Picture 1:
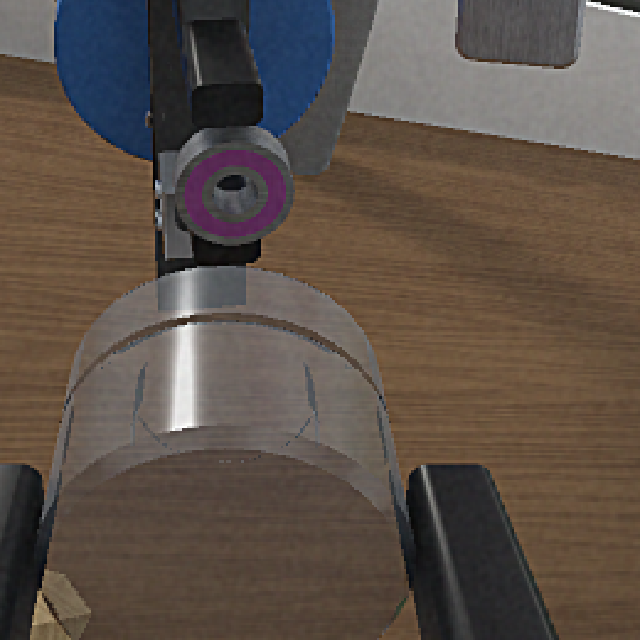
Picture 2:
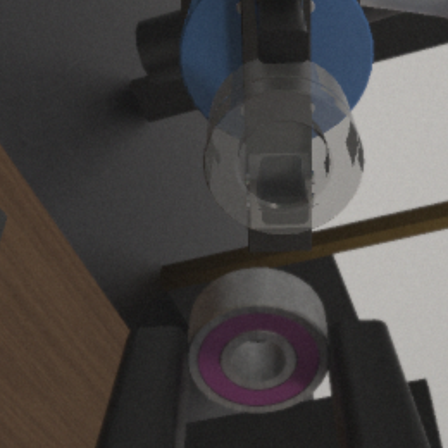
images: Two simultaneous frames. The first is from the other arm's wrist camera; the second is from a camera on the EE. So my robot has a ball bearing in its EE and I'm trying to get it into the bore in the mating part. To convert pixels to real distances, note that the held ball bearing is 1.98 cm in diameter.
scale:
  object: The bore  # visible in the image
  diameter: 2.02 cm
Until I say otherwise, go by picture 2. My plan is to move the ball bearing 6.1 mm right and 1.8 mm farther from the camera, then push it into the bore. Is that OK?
No. Swing the ball bearing's back end 4.2° closer to the camera, pivoting on its leading end. Then make that move, and slide it straight in.
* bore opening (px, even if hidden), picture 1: (225, 391)
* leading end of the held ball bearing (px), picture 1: (235, 194)
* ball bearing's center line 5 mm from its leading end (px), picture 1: (232, 178)
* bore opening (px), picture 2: (283, 165)
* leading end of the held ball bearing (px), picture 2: (257, 322)
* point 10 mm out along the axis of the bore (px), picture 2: (286, 188)
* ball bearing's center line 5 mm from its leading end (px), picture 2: (258, 349)
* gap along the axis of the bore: 50.9 mm
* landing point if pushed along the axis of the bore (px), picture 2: (255, 159)
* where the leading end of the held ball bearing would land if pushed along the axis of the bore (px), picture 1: (239, 432)
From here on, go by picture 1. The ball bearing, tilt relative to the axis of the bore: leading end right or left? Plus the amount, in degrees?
4.2° right
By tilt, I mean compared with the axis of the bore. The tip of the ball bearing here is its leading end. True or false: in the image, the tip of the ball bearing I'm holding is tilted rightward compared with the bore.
True
